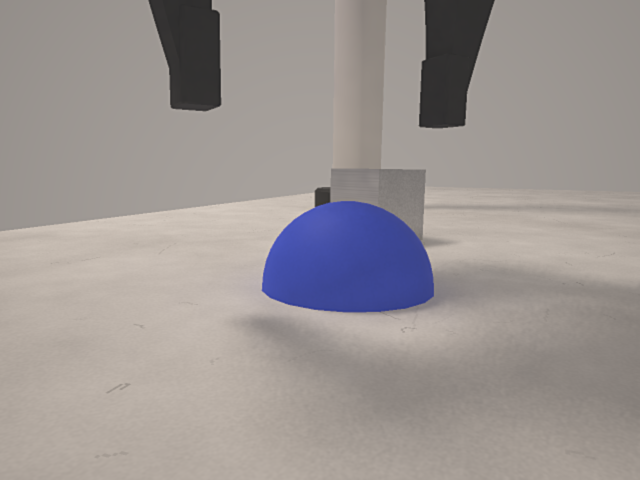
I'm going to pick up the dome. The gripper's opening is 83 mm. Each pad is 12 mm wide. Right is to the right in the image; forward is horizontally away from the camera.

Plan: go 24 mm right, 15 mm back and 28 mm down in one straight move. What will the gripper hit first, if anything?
Nothing
